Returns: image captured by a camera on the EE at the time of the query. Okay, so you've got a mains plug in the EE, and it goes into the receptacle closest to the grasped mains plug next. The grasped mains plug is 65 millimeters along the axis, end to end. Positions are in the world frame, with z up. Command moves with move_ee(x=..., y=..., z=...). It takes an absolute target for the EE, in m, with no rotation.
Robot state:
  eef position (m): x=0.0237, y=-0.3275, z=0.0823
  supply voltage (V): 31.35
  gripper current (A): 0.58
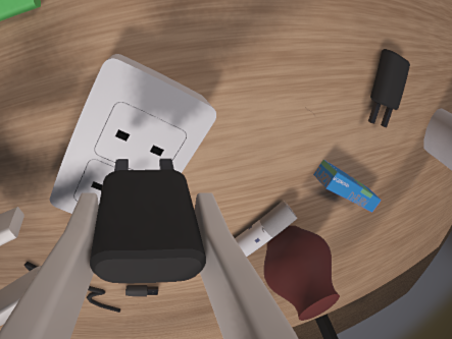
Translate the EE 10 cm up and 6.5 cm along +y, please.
move_ee(x=0.0237, y=-0.2625, z=0.1823)
